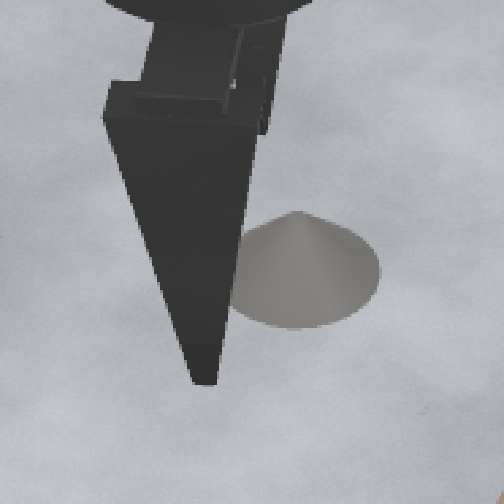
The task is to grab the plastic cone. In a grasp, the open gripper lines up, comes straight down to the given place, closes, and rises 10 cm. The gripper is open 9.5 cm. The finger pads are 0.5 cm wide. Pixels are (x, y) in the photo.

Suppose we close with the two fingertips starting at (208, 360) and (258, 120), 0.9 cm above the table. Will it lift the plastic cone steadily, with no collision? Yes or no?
No
